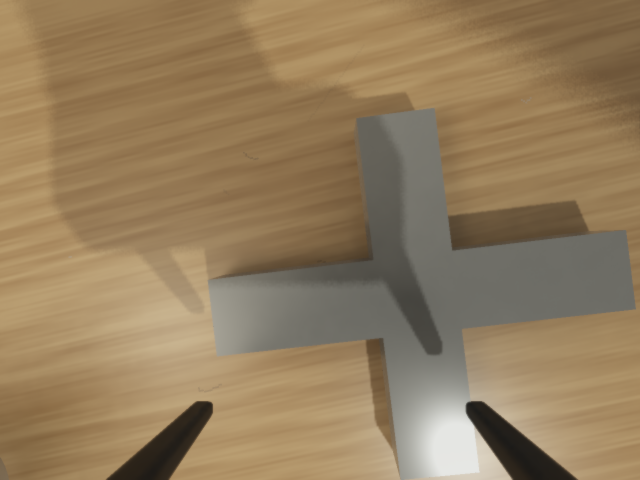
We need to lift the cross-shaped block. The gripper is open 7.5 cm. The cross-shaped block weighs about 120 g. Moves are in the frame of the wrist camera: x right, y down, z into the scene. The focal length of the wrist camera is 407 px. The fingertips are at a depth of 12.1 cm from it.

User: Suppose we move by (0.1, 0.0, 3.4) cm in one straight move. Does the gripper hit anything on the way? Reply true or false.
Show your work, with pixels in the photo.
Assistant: Path of the gripper's tip: (337, 408) to (337, 371)
Height above the table: 4.1 cm to 0.8 cm
After 2.2 cm, a finger hits the cross-shaped block at (449, 389).
Answer: true

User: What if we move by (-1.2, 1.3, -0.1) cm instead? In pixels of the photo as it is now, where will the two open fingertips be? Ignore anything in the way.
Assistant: (172, 453) and (425, 454)
